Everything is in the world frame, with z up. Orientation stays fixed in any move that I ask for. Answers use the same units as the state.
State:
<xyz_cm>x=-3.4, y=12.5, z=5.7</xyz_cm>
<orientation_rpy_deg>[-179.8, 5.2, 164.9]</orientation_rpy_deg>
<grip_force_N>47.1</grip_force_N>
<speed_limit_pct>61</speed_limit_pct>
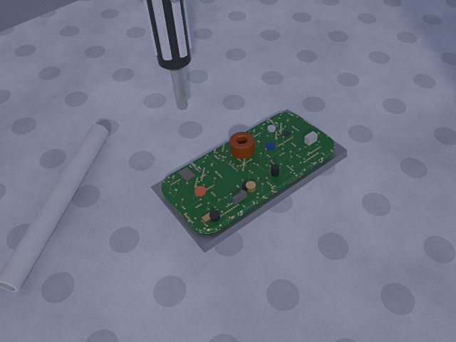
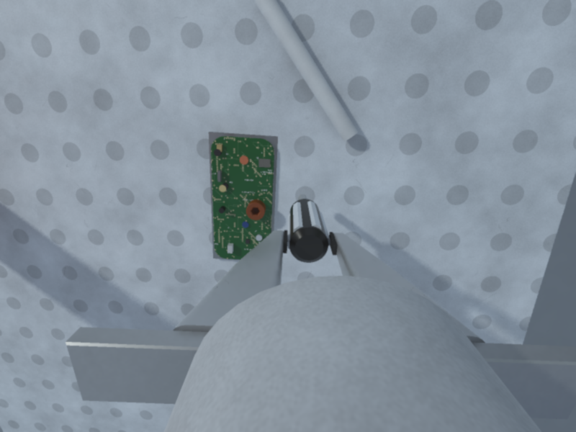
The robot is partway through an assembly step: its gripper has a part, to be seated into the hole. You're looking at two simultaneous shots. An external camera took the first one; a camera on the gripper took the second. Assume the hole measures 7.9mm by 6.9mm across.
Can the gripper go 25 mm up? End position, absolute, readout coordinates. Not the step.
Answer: x=-3.4, y=12.5, z=8.2
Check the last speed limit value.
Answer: 61%
